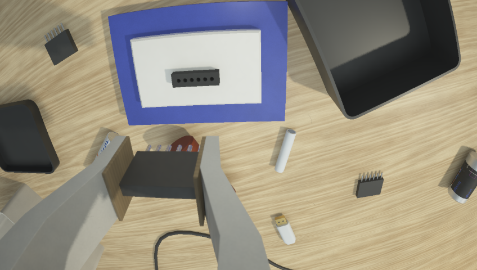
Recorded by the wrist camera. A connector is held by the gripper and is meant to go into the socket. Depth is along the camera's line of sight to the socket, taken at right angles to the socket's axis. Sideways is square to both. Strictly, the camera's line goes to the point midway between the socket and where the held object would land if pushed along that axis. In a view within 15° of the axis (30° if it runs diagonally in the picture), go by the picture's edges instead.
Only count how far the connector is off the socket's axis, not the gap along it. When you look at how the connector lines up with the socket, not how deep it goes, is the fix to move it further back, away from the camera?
No
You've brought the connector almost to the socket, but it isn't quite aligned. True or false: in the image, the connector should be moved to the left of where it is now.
True
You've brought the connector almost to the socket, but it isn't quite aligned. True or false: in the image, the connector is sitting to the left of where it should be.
False
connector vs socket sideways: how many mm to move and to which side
5 mm, left
